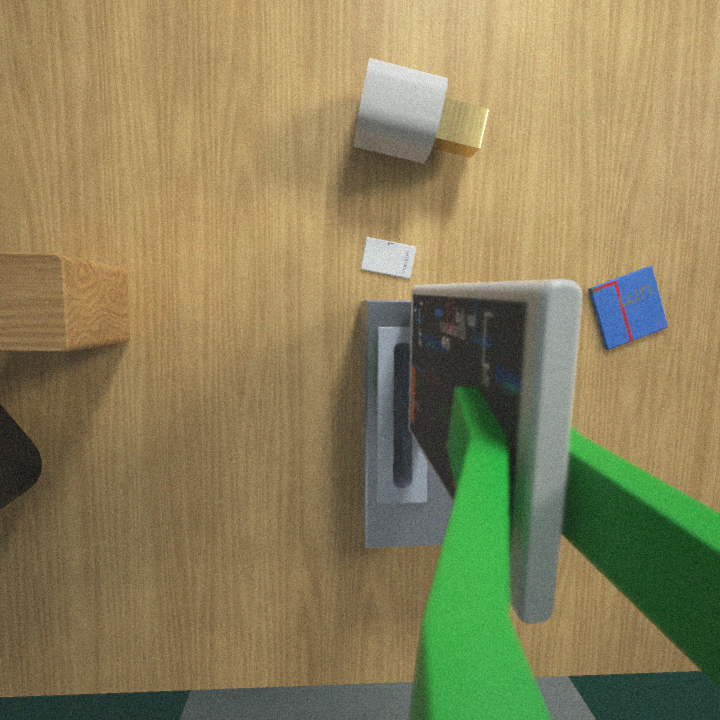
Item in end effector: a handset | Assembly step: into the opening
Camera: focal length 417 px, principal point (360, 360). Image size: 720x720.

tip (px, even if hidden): (417, 361)
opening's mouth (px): (403, 417)
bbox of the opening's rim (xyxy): [393, 343, 413, 487]
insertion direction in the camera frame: [-0.06, -0.12, 0.99]
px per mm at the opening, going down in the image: 2.2
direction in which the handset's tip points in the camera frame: [-0.08, -0.17, 0.98]
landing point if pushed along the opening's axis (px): (416, 360)
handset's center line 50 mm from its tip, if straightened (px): (450, 380)
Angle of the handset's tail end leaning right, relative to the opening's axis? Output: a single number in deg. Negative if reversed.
1
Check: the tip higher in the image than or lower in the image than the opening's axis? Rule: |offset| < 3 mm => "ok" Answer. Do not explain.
higher
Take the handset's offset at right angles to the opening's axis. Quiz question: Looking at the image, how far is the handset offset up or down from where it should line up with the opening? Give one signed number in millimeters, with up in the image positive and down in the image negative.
+25 mm
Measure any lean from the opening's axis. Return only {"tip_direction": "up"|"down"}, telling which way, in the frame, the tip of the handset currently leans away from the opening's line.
{"tip_direction": "up"}
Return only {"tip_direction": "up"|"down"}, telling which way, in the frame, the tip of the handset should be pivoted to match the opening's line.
{"tip_direction": "down"}
